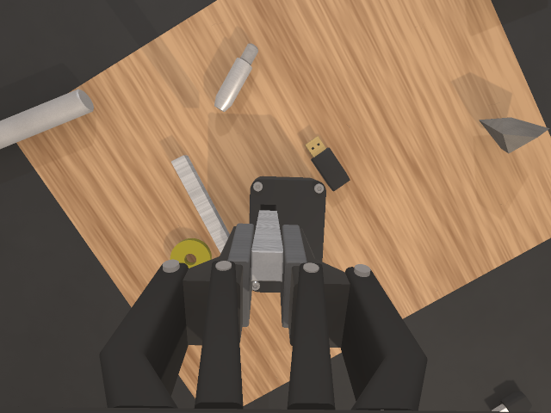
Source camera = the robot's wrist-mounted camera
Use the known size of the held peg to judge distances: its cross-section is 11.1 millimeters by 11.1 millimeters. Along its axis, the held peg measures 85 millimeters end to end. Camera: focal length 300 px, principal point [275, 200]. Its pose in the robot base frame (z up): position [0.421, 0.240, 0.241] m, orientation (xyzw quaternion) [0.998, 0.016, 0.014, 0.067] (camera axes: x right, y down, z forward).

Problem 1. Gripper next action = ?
It's lined up and straight, so guide it straight in.

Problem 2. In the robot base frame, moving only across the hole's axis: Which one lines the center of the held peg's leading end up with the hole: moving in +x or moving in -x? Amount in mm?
0 mm

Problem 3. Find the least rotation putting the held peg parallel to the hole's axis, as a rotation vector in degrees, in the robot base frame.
[0, 0, 0]

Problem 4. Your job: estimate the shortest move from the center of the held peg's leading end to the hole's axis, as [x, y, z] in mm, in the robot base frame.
[0.0, 0.1, 0.0]
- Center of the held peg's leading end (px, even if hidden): [267, 219]
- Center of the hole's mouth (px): [267, 212]
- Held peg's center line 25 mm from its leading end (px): [267, 227]
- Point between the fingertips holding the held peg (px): [267, 252]
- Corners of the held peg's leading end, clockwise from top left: [260, 210], [276, 211], [275, 227], [259, 226]
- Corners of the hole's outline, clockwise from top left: [259, 204], [276, 204], [275, 221], [259, 220]
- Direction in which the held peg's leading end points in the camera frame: [-0.02, -0.13, 0.99]

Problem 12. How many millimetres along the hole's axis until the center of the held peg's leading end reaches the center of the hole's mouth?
Hard to tell from nearly end-on: roughly 7 to 29 mm. A look from the side would settle it.
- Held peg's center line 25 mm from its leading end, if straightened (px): [267, 227]
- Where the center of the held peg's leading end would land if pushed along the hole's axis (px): [267, 213]
